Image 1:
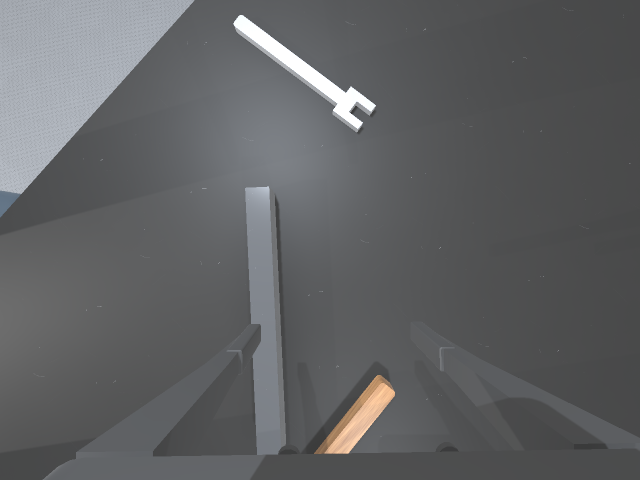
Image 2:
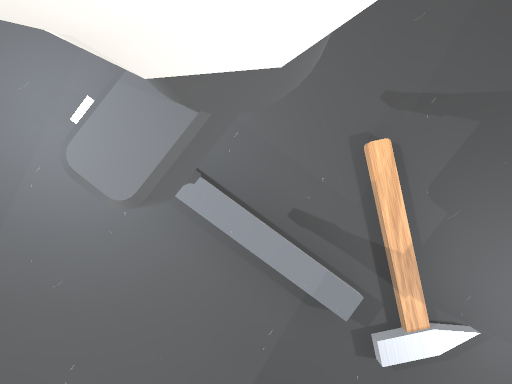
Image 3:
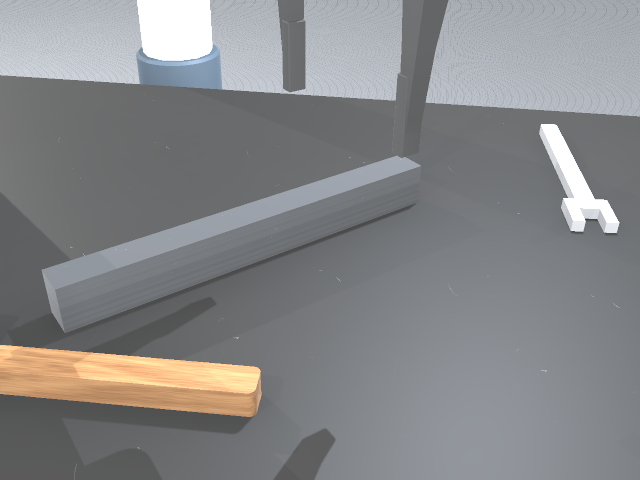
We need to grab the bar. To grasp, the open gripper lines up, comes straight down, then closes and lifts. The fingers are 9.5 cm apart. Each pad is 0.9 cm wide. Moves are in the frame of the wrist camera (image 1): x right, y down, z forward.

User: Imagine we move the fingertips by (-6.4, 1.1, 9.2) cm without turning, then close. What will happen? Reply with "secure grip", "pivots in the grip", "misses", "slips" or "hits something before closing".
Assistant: secure grip

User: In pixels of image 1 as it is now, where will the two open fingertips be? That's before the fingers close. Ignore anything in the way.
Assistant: (218, 310) and (313, 309)
